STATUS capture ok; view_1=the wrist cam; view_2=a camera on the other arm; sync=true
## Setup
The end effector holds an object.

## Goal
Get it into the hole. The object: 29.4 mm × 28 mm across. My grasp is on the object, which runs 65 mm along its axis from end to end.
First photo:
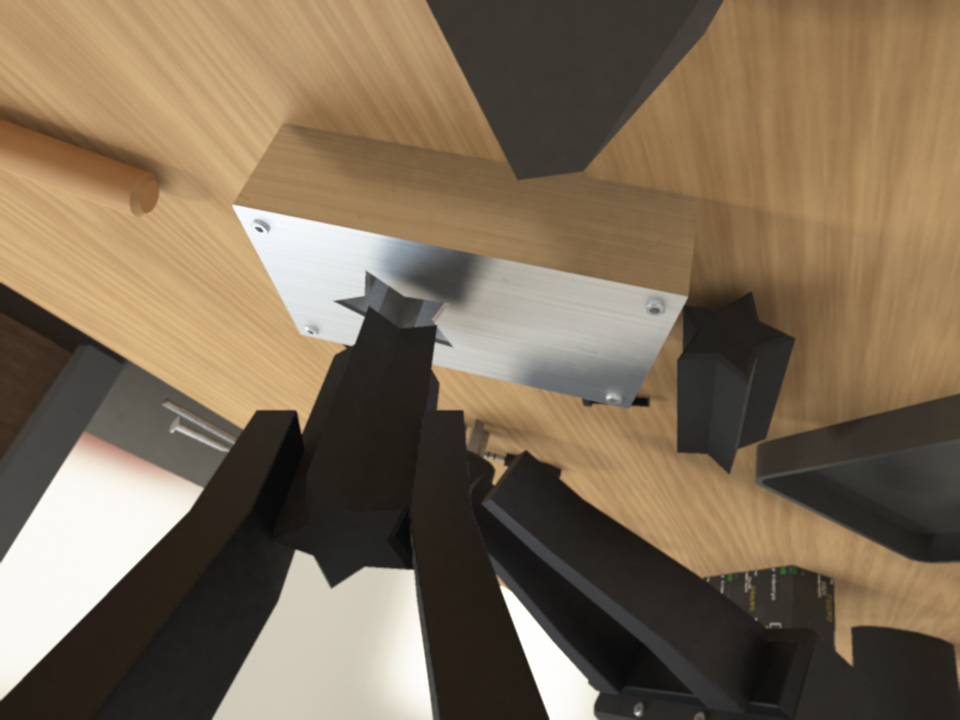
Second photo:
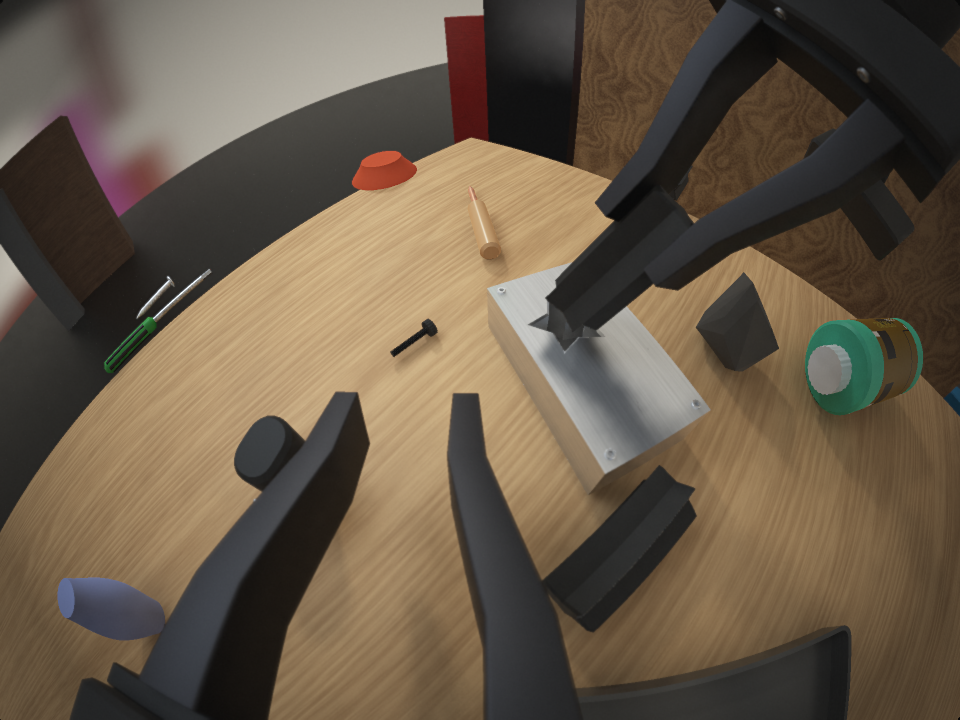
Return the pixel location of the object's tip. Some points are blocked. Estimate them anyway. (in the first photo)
(392, 352)

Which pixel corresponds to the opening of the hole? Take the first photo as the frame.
(397, 315)

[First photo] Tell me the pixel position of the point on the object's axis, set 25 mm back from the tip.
(378, 407)

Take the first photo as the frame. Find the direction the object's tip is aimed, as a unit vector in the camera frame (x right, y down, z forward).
[0.00, -0.52, 0.85]

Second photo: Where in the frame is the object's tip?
(569, 309)

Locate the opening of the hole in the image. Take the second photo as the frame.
(567, 321)

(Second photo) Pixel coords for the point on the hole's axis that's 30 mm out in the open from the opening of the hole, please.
(577, 272)

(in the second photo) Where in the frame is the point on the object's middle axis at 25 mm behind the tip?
(608, 273)

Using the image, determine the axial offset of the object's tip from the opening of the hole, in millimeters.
10.7

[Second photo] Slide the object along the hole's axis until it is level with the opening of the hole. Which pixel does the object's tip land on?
(566, 325)

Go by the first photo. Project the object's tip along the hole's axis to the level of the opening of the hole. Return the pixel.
(405, 320)

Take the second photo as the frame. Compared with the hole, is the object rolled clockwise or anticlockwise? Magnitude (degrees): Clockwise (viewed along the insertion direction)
3 deg anticlockwise

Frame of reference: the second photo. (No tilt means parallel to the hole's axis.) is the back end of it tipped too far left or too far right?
right

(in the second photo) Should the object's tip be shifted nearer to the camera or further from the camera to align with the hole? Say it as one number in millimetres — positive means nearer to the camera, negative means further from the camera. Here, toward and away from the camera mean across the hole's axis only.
-2.6

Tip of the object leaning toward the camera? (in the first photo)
No

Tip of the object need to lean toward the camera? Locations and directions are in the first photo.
Yes

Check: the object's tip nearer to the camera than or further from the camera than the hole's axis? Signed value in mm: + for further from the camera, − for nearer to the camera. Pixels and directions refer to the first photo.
1.2
